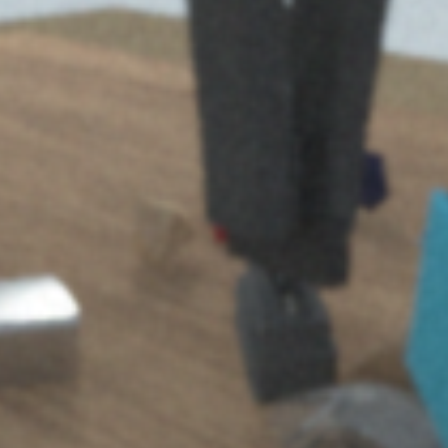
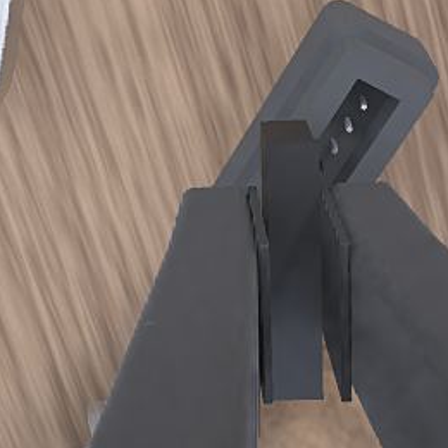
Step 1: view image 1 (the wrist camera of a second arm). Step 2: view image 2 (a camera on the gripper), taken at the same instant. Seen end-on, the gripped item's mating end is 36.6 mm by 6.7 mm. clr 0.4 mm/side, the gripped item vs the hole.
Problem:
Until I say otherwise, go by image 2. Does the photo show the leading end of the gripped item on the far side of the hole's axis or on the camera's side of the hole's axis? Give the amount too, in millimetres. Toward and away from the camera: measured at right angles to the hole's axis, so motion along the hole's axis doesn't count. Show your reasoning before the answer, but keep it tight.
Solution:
Image 2: leading end at (285, 236), hole at (314, 187)
Image 1: leading end at (284, 270), hole at (286, 285)
Let g be the gap along the axis, d the offset away from image 2's camera, and s the offset to the right in image 2
s ≈ -5.6 mm
In image 2 it looks 6.4 mm out along the axis: 0.44 g + 0.9 d + 0.03 s = 6.4
In image 1 it looks 3.3 mm out along the axis: 0.93 g - 0.25 d + 0.28 s = 3.3
Solving: g = 6.4 mm, d = 4.2 mm
So: 4.2 mm to the far side
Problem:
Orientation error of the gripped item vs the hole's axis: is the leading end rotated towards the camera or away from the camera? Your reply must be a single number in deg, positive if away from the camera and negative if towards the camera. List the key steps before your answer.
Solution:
Leading end at (285, 236)
10 mm back along its center line: (292, 262)
If it were straight, that would be at (289, 269)
The difference has a component of 6.2 px towards the camera
At about 6.21 px/mm, that's 6.2 / 6.21 = 1.0 mm
Its rear end leans asin(1.0 / 10) = 6° that way, so its leading end points away from the camera
So: +6
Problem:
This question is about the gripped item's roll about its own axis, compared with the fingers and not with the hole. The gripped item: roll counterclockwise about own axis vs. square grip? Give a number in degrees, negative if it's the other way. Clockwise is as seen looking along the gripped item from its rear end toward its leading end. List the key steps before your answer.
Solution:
Across its leading end, its midline runs from (263, 236) to (307, 235)
Square in the fingers, that would run from (263, 236) to (307, 235)
So it's rolled about 0°
So: 0
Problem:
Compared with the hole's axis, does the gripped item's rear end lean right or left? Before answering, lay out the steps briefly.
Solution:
Leading end at (285, 236)
10 mm back along its center line: (292, 262)
If it were straight, that would be at (289, 269)
The difference has a component of 3.7 px right
At about 7.07 px/mm, that's 3.7 / 7.07 = 0.5 mm
Its rear end leans asin(0.5 / 10) = 3° that way, so its leading end points left
So: Right
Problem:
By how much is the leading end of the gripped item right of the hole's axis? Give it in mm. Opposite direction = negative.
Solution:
-5.6
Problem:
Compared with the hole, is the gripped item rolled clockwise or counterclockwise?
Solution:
Counterclockwise
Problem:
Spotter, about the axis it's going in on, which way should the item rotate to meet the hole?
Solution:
Clockwise
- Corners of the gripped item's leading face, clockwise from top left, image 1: (226, 255), (248, 252), (350, 287), (326, 291)
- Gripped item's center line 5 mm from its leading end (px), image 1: (285, 250)
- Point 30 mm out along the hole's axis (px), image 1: (295, 165)
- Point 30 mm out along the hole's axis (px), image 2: (334, 288)
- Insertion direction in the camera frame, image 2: [0.10, -0.33, 0.94]
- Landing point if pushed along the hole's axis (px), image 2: (282, 216)
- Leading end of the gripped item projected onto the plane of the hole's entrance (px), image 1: (282, 296)
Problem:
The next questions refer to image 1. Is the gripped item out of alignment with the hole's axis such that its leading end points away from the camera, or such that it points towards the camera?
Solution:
Towards
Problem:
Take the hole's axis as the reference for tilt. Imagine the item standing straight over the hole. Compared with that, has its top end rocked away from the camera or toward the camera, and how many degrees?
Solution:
Away from the camera, 6 degrees.
